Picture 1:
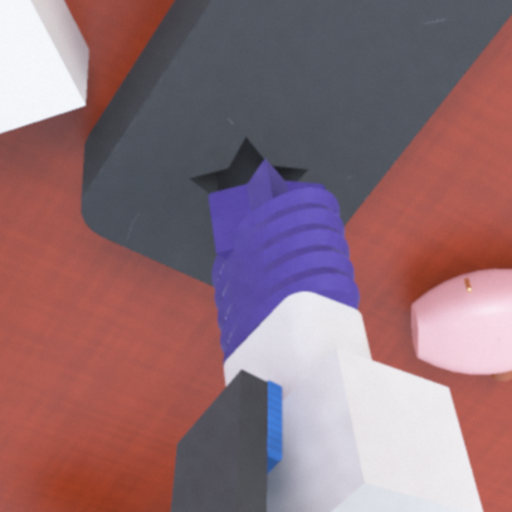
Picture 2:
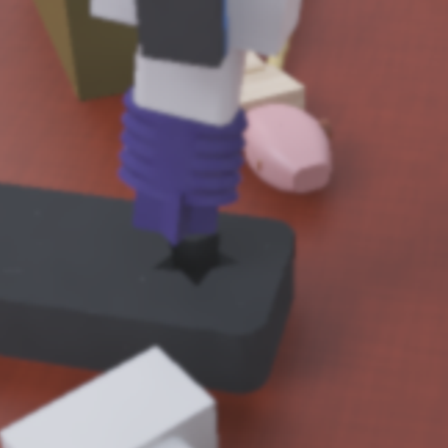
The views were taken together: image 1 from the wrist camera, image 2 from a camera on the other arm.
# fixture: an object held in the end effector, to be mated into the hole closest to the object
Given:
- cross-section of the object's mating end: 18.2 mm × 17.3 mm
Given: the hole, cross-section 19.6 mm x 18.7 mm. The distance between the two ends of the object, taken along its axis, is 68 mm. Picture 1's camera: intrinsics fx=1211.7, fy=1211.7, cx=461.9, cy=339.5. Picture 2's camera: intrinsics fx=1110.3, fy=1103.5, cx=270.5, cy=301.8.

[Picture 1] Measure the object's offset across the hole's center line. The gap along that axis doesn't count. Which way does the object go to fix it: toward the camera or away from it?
Away from the camera, 3.6 mm.
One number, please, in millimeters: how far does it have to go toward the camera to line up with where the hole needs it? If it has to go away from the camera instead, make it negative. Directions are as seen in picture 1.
-3.6 mm
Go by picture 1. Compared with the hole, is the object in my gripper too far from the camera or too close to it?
It's too close to the camera.
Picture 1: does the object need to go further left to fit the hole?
yes
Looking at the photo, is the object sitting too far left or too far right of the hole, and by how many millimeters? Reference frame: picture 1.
Too far right, 2.4 mm
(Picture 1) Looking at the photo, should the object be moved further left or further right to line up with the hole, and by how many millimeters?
Further left, 2.4 mm
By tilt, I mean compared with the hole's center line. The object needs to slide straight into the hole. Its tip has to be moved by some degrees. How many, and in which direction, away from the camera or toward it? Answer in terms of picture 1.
10 degrees, away from the camera.
